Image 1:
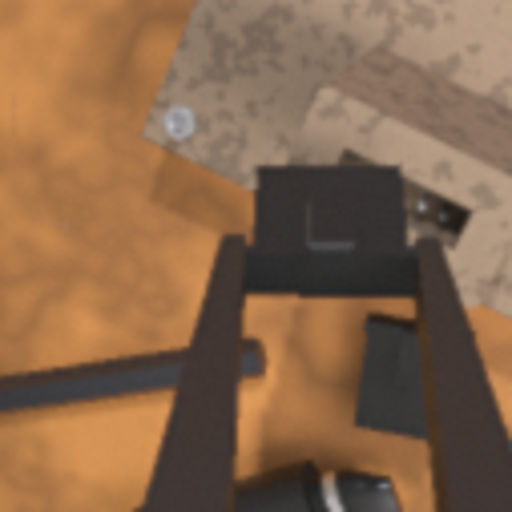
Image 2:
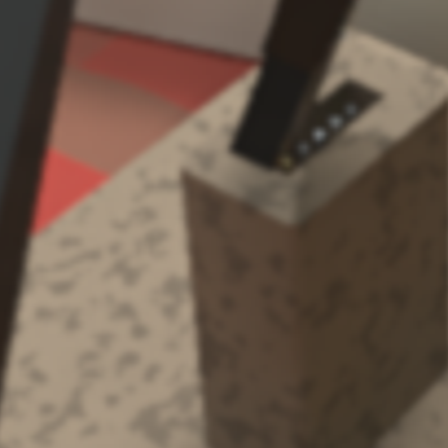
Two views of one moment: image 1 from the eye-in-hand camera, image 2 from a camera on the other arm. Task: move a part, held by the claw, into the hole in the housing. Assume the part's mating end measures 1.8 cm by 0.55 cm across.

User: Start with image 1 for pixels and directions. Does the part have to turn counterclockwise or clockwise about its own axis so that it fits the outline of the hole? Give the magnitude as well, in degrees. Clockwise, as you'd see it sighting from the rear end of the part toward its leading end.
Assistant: 21.7 degrees clockwise

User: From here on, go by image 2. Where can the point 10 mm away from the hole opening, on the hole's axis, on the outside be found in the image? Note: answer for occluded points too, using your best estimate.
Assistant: [316, 57]

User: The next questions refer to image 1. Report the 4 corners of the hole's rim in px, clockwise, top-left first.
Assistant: [344, 146], [474, 210], [453, 250], [325, 187]

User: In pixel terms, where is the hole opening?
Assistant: [399, 198]

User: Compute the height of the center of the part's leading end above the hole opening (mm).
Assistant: 6.0

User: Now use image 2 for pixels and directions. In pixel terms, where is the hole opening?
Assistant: [319, 125]

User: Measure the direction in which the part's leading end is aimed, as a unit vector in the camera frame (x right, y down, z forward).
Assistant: [-0.35, 0.85, 0.39]

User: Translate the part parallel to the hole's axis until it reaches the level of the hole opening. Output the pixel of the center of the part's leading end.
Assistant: [275, 167]

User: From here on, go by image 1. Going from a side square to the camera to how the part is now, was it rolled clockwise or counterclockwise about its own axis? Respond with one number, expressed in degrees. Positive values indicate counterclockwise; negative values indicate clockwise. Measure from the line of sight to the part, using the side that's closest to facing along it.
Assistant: -2.5

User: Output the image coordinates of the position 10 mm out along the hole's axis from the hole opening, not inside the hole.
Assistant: [388, 216]

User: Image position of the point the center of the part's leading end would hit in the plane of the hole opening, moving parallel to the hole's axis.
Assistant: [336, 173]

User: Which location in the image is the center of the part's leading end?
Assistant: [328, 183]

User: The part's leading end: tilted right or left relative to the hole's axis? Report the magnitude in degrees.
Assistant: 10.3 degrees left

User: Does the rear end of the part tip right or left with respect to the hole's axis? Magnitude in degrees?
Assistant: 10.3 degrees right

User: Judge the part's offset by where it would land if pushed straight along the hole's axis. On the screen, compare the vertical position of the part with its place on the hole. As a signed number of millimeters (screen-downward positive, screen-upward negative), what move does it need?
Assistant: +3.0 mm

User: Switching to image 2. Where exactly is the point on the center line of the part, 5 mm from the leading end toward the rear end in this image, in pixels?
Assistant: [287, 90]

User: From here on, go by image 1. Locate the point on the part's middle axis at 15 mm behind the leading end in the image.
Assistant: [330, 249]

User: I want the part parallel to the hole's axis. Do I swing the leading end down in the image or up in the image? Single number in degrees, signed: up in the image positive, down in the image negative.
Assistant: -19.0

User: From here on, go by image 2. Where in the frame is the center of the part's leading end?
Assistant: [273, 126]

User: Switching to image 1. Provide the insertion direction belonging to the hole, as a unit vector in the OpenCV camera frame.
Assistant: [0.17, -0.27, 0.95]
